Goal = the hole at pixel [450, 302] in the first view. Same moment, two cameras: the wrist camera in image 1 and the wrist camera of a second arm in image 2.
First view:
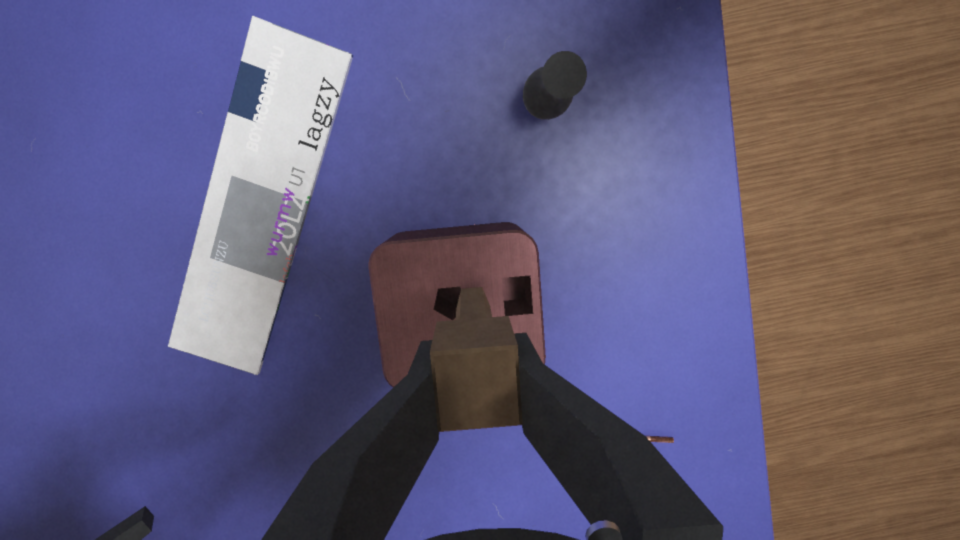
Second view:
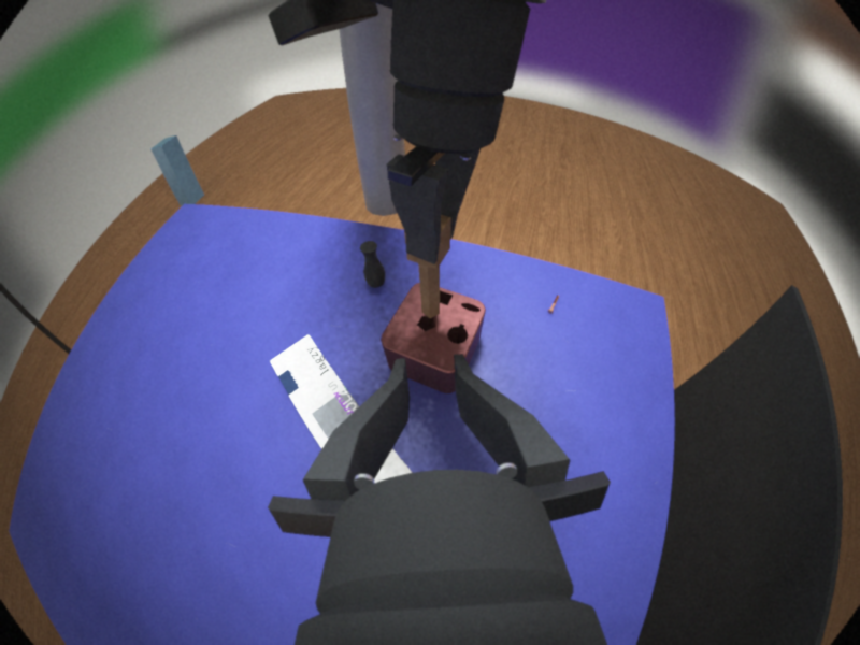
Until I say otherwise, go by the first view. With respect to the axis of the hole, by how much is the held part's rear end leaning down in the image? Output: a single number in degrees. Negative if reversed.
0
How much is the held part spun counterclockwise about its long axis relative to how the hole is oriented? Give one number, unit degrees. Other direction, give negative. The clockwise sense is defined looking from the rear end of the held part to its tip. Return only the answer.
-1
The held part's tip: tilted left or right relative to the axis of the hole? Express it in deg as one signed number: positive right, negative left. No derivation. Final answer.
0
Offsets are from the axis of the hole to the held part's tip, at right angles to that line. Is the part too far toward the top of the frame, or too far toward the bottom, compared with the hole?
Too far toward the top
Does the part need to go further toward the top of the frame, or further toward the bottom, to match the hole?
Further toward the bottom
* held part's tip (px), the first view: [472, 301]
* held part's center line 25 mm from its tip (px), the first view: [473, 315]
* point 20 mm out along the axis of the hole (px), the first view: [449, 312]
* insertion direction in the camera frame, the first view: [-0.02, -0.19, 0.98]
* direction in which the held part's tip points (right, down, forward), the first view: [-0.02, -0.19, 0.98]
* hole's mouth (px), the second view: [426, 323]
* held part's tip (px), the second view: [431, 310]
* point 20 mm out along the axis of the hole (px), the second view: [425, 310]
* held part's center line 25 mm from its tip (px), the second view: [430, 294]
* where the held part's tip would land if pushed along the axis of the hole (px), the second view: [431, 314]
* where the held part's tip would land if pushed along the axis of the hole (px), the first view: [472, 299]
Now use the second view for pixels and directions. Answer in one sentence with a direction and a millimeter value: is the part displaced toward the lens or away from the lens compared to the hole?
It is displaced 10.3 mm away from the lens.
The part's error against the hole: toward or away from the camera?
Away
